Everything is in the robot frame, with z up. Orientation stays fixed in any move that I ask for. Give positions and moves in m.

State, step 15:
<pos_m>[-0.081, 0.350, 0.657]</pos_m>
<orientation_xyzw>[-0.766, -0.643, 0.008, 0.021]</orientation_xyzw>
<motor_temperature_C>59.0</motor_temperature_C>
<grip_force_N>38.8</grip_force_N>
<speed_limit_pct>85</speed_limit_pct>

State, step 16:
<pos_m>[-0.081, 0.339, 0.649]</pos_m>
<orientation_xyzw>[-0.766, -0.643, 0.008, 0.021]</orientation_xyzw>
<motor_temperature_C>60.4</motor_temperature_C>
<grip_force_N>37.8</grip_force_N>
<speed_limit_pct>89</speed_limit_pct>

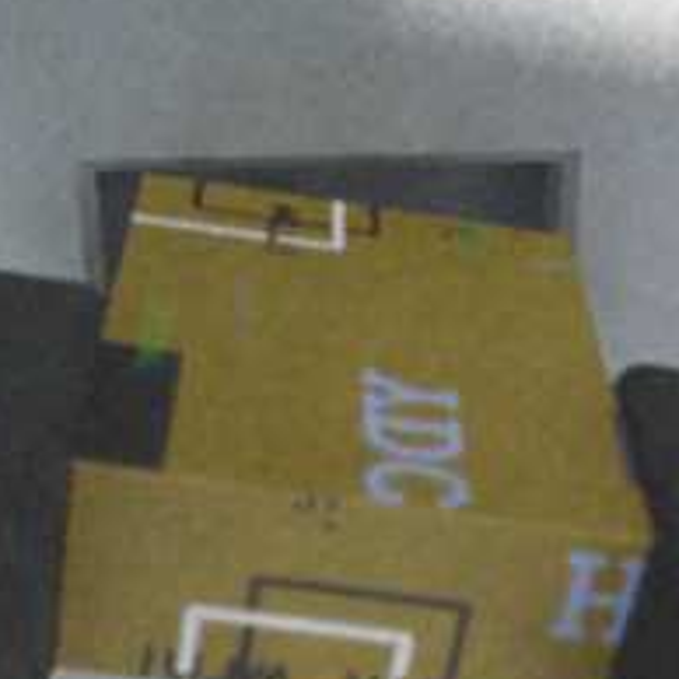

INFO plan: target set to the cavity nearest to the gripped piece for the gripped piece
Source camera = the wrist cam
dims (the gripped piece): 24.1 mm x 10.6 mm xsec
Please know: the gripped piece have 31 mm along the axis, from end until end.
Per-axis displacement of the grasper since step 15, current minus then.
[0.000, -0.011, -0.008]
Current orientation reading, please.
[-0.766, -0.643, 0.008, 0.021]
